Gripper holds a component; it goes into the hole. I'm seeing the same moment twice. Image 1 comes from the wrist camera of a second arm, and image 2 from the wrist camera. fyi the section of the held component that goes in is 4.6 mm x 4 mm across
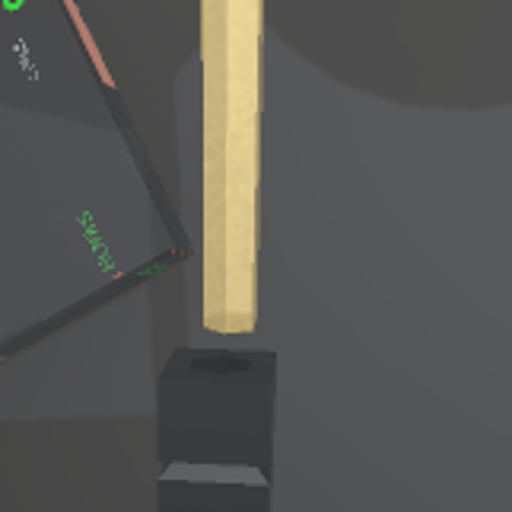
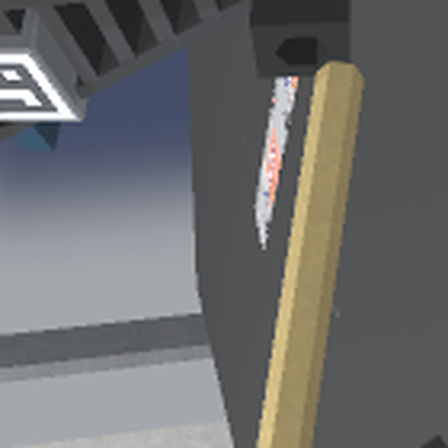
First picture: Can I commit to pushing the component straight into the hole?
Not yet. Tilt the component's tail end 8° to the far side, pivoting on its tip. Twist it 5° counterclockwise, as seen from its tail end. Shift the component 1 mm left and 4 mm to the near side. Then slide it straight in.
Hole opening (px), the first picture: (220, 364)
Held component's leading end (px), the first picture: (230, 326)
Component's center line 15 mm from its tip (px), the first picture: (232, 138)
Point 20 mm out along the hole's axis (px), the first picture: (224, 96)
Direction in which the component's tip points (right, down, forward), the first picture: [0.00, 0.91, 0.42]
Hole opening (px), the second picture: (302, 51)
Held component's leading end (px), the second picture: (340, 72)
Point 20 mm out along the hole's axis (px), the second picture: (301, 243)
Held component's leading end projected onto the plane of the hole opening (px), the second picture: (340, 52)
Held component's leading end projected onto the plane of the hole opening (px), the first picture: (230, 352)
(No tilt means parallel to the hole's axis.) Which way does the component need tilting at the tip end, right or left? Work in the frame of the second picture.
Left
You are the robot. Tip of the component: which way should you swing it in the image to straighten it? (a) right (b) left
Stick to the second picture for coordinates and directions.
b
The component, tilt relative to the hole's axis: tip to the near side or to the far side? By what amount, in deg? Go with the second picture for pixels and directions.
0°
